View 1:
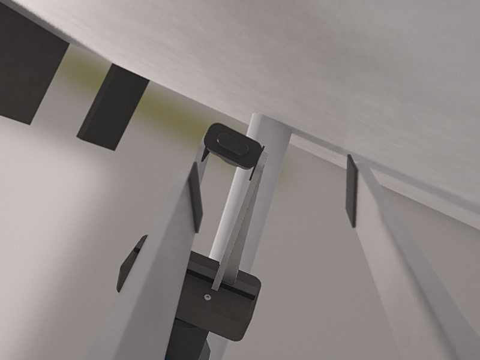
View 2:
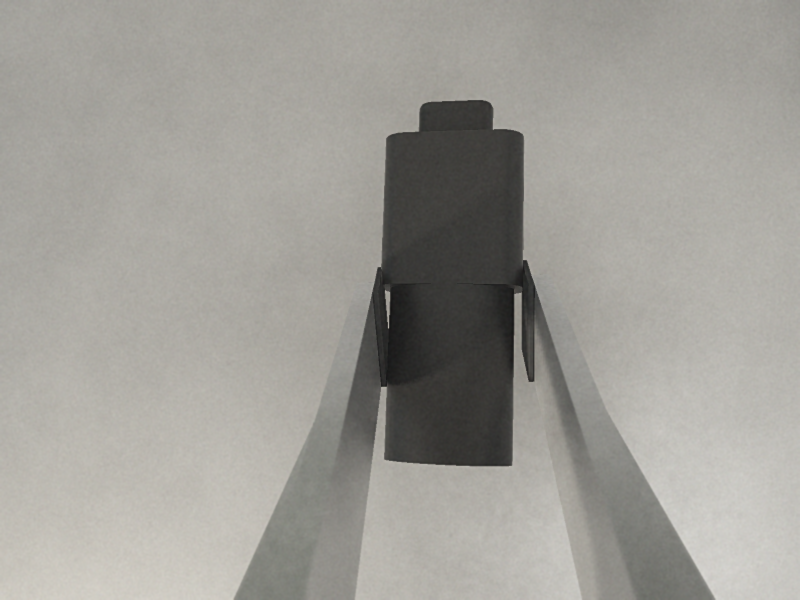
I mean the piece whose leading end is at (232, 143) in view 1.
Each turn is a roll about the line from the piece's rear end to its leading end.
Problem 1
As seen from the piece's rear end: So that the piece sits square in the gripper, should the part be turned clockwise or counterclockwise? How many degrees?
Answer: clockwise, 5.5°
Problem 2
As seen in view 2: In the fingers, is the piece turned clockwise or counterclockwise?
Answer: counterclockwise
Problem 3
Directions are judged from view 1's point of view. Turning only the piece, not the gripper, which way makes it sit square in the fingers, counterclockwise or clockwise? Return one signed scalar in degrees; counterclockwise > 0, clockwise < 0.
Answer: 5.5
